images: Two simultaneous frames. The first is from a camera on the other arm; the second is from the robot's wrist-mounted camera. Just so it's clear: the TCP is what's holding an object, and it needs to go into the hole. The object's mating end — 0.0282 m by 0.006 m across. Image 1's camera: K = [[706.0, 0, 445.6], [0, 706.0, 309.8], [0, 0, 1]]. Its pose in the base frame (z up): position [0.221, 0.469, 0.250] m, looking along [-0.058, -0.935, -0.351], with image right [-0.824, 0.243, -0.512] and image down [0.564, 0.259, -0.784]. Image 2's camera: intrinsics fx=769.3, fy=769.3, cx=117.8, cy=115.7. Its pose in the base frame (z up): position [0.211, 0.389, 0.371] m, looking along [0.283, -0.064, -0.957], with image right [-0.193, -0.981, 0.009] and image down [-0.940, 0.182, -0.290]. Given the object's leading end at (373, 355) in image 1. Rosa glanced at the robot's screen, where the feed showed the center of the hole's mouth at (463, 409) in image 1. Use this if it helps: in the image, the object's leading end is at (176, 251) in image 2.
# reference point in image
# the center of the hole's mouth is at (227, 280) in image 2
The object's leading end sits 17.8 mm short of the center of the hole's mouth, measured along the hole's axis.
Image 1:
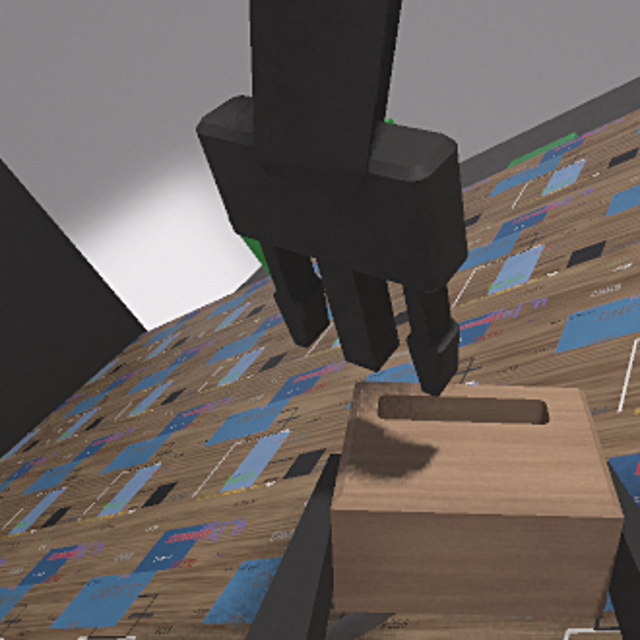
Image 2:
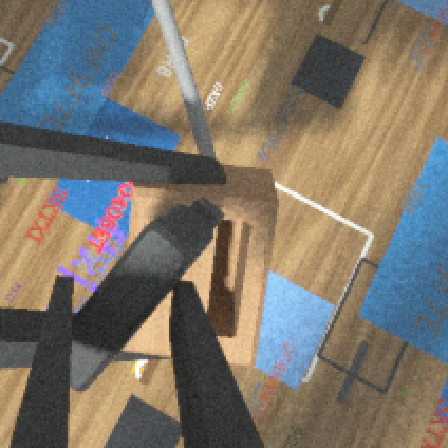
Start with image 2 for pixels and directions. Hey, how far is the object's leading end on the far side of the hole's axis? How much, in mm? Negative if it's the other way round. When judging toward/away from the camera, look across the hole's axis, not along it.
-15.7
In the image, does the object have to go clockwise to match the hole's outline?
No.
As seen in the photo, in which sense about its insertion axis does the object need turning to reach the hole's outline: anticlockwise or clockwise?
anticlockwise
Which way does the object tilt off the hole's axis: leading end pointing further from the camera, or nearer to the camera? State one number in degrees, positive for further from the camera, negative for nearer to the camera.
10
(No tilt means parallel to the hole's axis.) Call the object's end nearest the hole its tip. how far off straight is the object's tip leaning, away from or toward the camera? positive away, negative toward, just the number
+10°
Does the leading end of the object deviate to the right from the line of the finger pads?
yes
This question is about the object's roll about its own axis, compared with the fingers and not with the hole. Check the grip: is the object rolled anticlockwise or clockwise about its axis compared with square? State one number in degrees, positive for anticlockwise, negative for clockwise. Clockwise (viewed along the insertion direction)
-33
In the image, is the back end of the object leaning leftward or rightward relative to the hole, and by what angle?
Leftward, 14°
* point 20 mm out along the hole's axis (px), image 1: (470, 306)
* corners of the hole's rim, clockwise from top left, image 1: (379, 394), (545, 399), (551, 424), (376, 419)
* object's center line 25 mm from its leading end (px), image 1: (338, 213)
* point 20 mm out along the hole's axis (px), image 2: (230, 327)
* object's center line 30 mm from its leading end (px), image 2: (127, 298)
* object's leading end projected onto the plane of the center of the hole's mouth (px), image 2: (179, 215)
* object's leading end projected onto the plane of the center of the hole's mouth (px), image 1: (373, 452)
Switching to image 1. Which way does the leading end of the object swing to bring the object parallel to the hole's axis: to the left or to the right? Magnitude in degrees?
left, 8°
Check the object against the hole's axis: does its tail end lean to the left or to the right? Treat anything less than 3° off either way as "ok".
left
